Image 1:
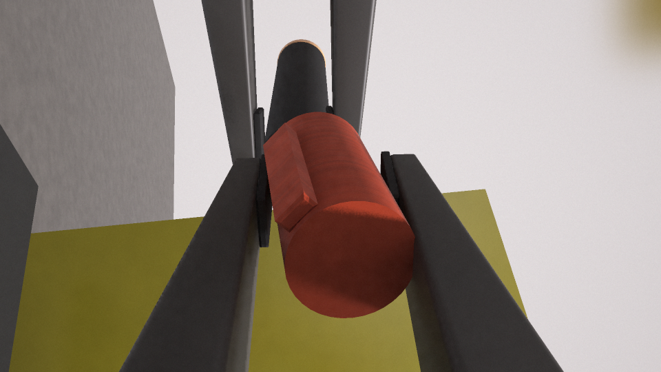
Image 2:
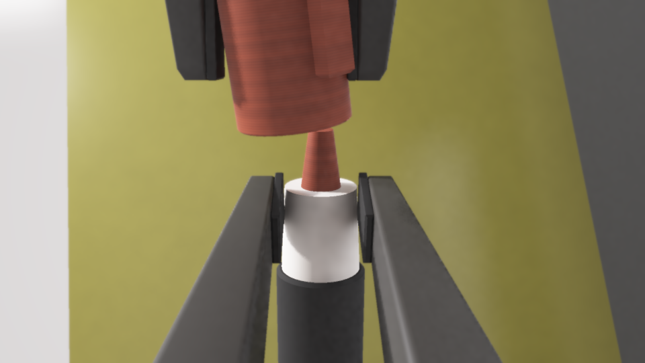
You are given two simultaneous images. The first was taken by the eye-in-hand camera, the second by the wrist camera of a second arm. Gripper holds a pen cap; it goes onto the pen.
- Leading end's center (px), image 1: (315, 157)
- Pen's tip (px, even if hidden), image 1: (295, 210)
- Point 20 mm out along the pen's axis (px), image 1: (293, 267)
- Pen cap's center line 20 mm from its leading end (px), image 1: (332, 206)
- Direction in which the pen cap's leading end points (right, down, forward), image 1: [-0.15, -0.41, 0.90]
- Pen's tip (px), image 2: (321, 129)
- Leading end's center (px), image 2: (295, 122)
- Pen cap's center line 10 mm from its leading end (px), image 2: (286, 56)
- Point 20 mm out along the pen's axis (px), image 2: (321, 8)
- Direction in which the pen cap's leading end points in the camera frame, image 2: [0.12, 0.95, 0.29]
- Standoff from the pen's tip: 3.4 mm
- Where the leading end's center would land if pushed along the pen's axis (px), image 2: (295, 144)
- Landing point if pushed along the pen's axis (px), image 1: (315, 150)

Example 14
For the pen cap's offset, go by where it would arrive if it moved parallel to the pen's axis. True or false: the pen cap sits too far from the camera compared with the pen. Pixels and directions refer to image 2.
False

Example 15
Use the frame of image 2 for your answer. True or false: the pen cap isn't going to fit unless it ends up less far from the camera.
False

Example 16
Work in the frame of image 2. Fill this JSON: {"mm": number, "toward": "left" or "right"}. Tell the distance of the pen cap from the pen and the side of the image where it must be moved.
{"mm": 4.2, "toward": "right"}

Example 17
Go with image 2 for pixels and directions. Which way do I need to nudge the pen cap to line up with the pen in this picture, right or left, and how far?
Right, 4.2 mm

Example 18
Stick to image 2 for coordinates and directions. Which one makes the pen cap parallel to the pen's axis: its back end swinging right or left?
Right

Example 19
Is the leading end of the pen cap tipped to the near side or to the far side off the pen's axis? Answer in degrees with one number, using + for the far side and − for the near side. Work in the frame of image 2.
1
